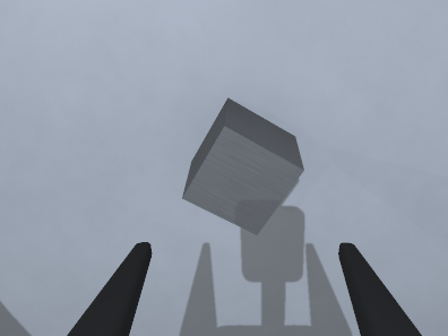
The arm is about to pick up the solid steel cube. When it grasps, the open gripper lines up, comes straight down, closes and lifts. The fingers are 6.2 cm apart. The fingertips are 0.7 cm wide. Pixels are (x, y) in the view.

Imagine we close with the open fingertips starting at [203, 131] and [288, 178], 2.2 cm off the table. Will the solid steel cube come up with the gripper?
Yes
